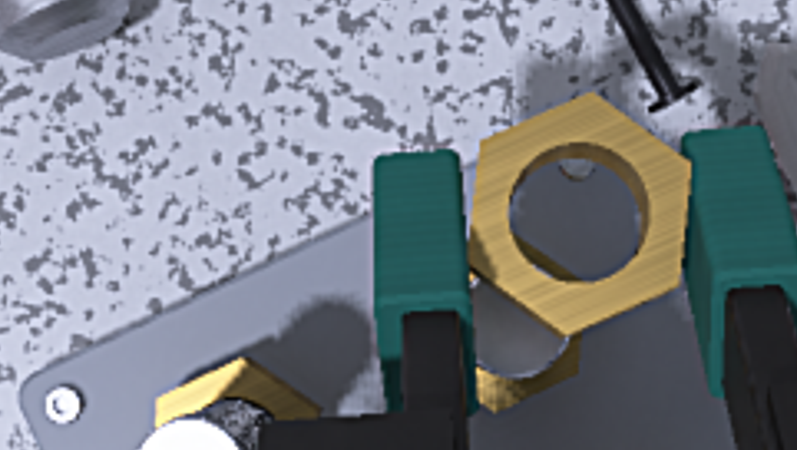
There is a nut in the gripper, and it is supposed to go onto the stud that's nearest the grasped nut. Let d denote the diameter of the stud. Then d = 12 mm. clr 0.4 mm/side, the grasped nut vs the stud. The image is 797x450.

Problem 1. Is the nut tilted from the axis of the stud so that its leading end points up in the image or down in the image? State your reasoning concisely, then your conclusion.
Leading end at (573, 224)
10 mm back along its center line: (579, 212)
If it were straight, that would be at (581, 218)
The difference has a component of 5.5 px up in the image
At about 11.09 px/mm, that's 5.5 / 11.09 = 0.5 mm
Its tail end leans asin(0.5 / 10) = 3° that way, so its leading end points down in the image
Final answer: Down
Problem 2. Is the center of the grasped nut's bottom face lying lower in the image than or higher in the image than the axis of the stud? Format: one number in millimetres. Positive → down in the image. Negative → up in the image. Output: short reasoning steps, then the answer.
Leading end at (573, 224), stud at (515, 320)
Gap along the axis ≈ 9.1 mm
Pushed straight on, it lands at (567, 230)
Its miss has a component of 90.0 px up in the image
Scale that way ≈ 9.91 px/mm
Offset = 90.0 / 9.91 = 9.1 mm
Final answer: -9.1
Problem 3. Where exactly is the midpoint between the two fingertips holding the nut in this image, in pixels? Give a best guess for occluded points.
(571, 200)
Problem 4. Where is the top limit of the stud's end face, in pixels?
(515, 263)
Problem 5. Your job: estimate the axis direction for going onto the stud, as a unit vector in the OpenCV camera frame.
[-0.01, 0.02, 1.00]
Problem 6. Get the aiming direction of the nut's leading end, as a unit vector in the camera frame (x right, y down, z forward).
[0.01, 0.07, 1.00]
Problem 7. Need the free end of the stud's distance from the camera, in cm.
17.7 cm
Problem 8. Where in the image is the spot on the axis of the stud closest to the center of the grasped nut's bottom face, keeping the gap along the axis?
(518, 319)
